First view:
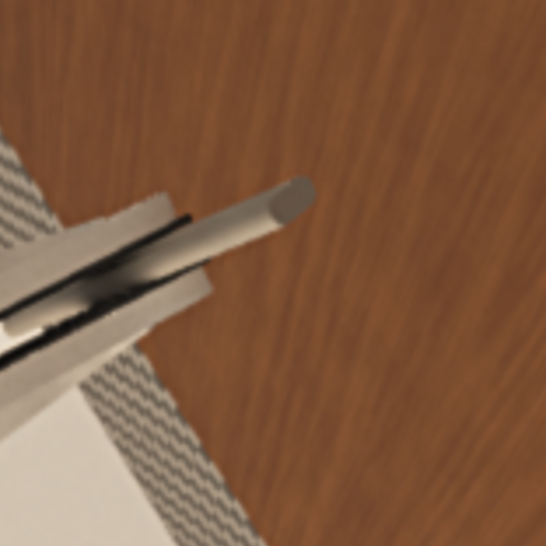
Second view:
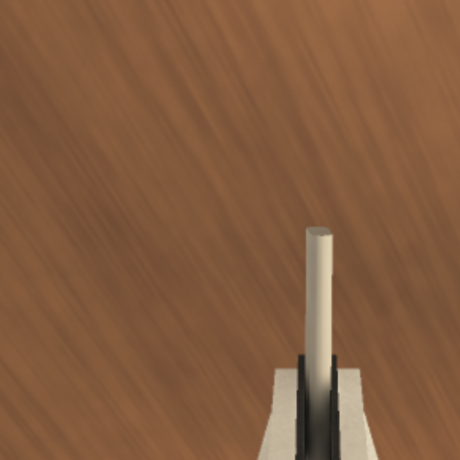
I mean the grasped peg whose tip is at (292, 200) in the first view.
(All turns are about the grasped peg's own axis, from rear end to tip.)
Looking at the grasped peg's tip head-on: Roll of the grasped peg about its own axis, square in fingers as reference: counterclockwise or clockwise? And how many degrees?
7 degrees counterclockwise
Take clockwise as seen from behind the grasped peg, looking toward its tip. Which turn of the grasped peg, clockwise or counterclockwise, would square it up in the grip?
counterclockwise
